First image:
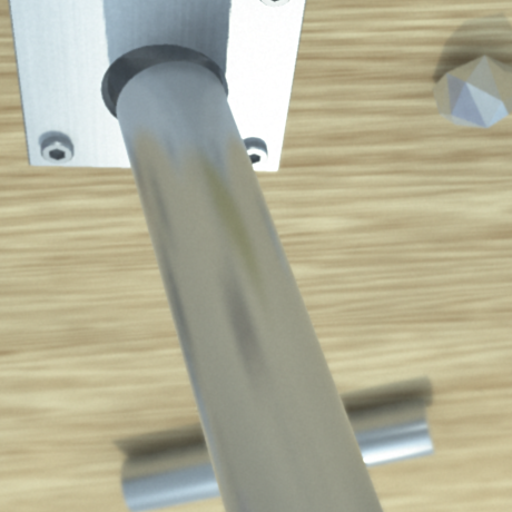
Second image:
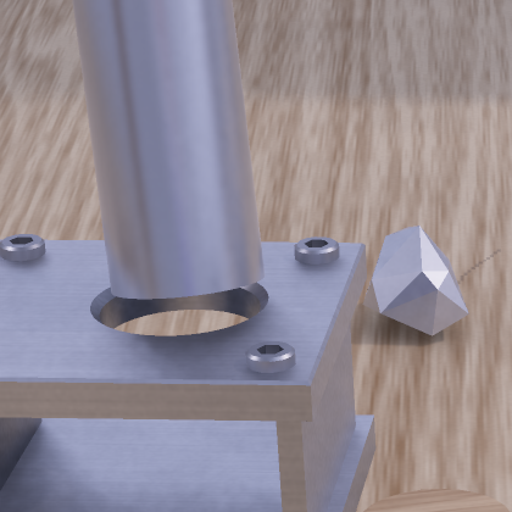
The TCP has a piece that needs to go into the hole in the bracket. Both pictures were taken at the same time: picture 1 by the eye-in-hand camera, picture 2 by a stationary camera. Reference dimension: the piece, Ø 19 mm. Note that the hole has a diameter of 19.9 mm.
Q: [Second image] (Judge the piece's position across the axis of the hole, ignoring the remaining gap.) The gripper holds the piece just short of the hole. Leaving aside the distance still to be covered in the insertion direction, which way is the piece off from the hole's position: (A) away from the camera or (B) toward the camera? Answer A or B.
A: A

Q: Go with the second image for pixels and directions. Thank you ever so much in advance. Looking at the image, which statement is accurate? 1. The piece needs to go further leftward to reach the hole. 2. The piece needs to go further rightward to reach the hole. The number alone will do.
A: 1

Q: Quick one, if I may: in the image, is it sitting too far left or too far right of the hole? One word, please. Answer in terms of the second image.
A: right

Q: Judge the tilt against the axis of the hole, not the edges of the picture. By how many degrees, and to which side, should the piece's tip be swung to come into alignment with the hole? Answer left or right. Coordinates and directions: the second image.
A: 2 degrees, left

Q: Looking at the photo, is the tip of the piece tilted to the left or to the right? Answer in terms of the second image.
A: To the right.

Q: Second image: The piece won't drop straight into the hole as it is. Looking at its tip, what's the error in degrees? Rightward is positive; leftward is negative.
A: +2°

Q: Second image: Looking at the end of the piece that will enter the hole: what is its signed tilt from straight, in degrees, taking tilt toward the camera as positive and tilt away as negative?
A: 12°

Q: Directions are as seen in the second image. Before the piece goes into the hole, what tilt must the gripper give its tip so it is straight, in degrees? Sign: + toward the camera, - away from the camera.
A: -12°
